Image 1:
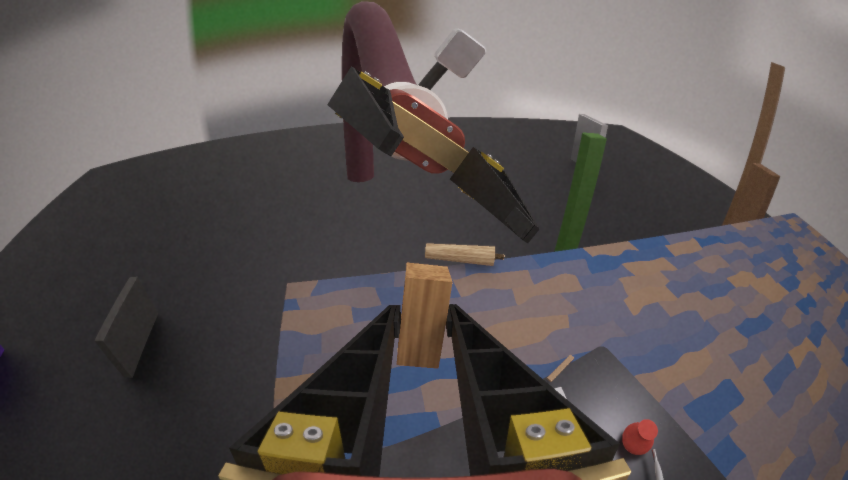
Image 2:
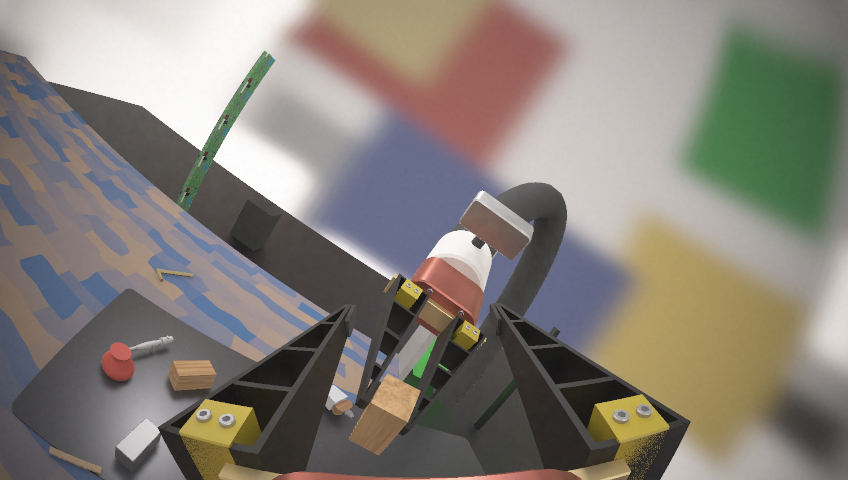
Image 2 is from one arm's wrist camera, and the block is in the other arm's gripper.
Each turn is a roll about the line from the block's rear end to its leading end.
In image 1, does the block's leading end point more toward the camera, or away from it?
away
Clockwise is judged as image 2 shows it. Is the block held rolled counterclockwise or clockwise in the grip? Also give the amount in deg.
7° counterclockwise
